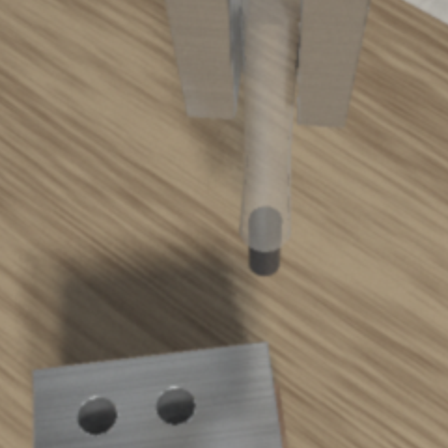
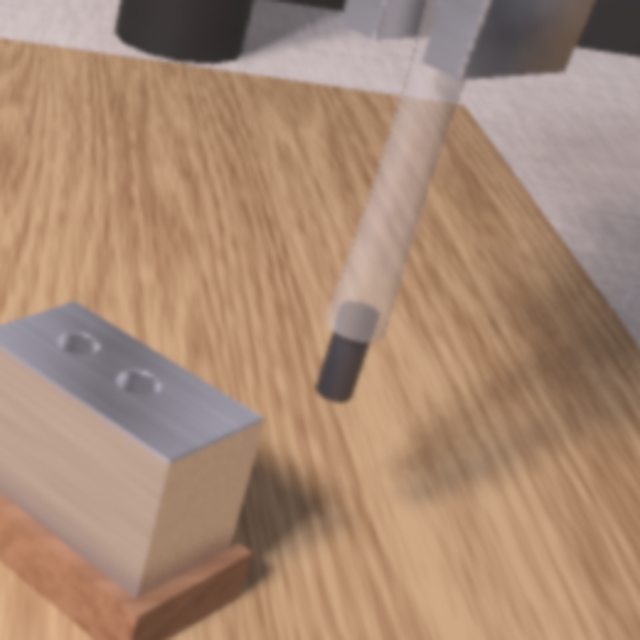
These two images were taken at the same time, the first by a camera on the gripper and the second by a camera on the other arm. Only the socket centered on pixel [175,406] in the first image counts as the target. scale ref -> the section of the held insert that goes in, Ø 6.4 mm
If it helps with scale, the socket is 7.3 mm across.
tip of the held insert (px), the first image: [264, 263]
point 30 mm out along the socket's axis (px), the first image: [164, 334]
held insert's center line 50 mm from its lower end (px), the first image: [268, 113]
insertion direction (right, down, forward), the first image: [-0.02, 0.58, 0.81]
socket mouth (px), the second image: [138, 382]
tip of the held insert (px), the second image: [333, 393]
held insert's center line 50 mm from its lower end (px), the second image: [422, 119]
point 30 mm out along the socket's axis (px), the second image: [174, 220]
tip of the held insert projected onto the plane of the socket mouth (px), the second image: [332, 394]
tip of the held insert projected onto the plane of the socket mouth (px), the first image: [264, 263]

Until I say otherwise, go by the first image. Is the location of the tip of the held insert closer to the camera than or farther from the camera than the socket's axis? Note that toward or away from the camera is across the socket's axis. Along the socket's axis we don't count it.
farther

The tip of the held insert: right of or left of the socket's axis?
right

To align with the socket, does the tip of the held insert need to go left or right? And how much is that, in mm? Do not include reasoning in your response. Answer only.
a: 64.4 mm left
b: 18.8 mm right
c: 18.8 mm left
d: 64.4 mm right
c

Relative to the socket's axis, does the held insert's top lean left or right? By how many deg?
right, 1°
